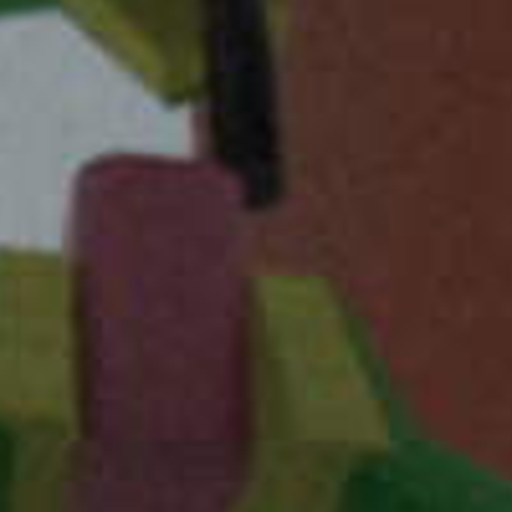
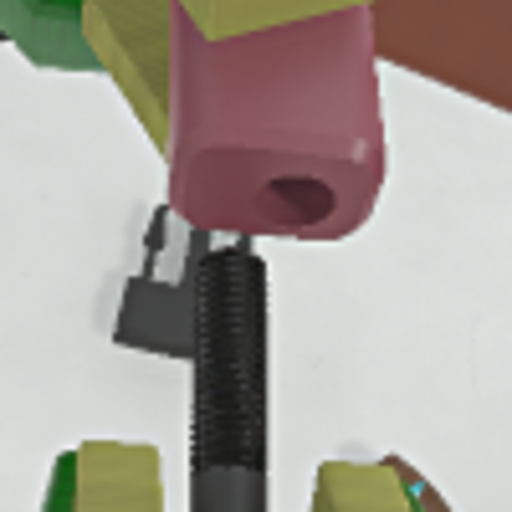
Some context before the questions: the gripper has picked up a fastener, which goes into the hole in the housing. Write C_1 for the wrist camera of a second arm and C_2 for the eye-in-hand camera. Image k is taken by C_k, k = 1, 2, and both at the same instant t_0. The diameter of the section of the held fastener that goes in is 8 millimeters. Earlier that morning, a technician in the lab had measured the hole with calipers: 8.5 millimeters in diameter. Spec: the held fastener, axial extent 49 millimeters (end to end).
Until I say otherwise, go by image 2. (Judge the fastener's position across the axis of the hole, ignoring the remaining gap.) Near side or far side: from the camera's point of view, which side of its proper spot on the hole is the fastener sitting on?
Far side
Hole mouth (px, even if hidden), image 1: (150, 227)
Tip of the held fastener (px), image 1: (249, 190)
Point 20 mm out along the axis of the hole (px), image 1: (148, 91)
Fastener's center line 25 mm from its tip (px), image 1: (235, 26)
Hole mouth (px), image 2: (295, 201)
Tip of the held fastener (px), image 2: (230, 266)
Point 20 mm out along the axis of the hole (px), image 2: (301, 370)
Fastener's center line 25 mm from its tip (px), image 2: (229, 477)
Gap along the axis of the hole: 2.0 mm
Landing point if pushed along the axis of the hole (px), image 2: (230, 251)
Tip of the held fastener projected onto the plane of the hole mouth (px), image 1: (250, 205)
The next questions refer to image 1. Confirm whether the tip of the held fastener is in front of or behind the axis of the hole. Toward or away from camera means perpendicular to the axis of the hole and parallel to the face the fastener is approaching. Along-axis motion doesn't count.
In front
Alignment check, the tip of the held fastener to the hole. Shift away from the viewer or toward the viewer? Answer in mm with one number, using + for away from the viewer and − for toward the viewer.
3.1
